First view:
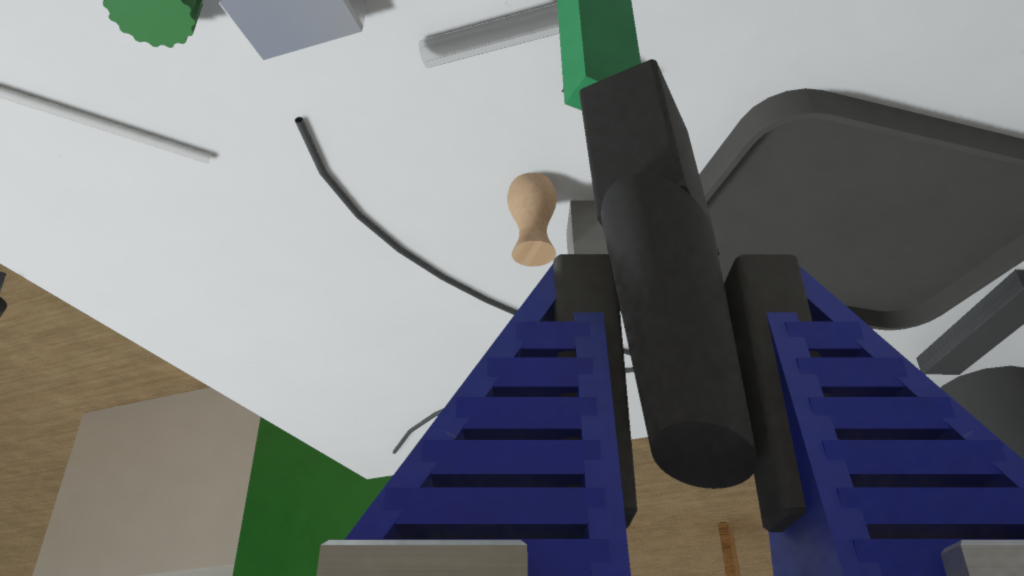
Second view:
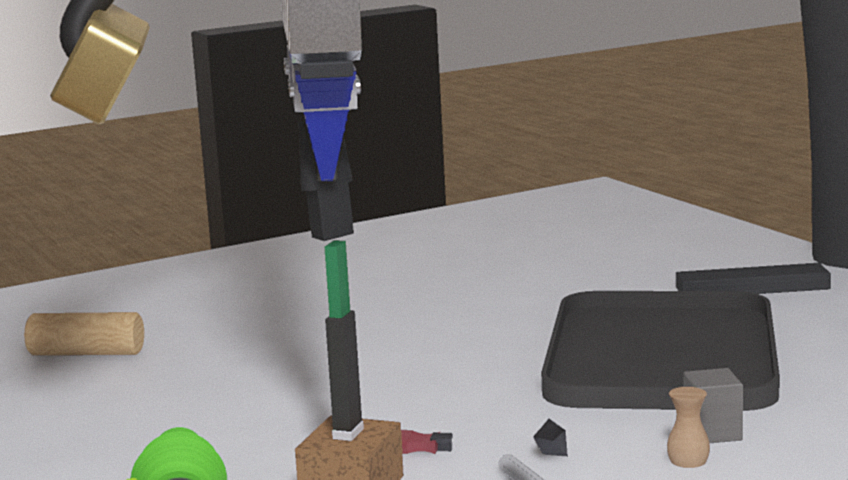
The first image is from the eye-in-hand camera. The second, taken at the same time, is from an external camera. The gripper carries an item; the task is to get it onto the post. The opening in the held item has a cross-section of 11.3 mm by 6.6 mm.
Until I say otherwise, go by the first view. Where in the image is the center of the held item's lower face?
[635, 111]
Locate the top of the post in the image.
[605, 102]
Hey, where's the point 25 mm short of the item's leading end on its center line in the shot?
[663, 250]
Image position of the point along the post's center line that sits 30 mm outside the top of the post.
[625, 275]
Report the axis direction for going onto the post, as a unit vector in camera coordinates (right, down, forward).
[-0.01, -0.84, 0.54]
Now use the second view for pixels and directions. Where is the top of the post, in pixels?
[335, 243]
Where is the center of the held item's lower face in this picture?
[332, 235]
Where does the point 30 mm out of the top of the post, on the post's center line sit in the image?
[330, 176]
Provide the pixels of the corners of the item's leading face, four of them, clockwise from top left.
[311, 237], [341, 230], [354, 233], [323, 241]
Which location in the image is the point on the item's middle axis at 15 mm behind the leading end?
[329, 202]
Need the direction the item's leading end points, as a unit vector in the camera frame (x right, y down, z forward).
[0.10, 0.97, 0.24]
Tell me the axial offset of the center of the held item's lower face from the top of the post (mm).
2.5
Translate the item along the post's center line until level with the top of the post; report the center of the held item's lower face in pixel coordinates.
[333, 241]
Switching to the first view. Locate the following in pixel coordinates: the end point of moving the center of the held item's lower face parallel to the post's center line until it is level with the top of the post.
[633, 99]
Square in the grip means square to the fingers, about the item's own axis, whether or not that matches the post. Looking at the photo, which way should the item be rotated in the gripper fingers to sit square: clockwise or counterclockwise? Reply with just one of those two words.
clockwise
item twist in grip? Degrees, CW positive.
-27°
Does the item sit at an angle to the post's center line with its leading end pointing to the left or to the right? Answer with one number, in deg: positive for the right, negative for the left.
-2
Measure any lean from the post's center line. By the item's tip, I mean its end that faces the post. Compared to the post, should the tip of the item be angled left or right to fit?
Right.
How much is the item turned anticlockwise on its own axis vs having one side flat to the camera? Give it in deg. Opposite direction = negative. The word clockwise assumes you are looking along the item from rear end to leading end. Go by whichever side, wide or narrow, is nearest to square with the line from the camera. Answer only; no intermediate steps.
11
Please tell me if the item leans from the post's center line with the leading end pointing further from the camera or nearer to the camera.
further
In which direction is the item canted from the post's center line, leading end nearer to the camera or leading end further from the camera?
further
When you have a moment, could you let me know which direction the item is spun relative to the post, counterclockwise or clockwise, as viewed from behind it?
Clockwise
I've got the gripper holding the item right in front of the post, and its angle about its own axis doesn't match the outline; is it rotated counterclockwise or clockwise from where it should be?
It's rotated 35° clockwise from where it should be.
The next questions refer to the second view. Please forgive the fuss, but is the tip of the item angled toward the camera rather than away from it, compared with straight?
Yes
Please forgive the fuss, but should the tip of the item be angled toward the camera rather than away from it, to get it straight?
No
